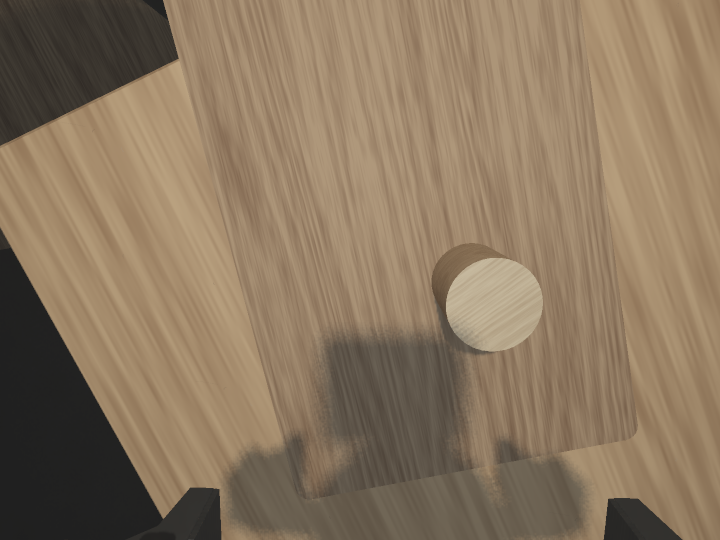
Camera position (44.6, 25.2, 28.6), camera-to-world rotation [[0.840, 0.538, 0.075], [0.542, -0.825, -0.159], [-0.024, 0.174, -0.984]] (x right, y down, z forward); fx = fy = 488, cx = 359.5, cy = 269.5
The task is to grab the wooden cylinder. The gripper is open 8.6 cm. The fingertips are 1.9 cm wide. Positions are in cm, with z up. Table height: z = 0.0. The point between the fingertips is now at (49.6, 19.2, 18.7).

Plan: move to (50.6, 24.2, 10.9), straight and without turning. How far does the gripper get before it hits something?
All the way
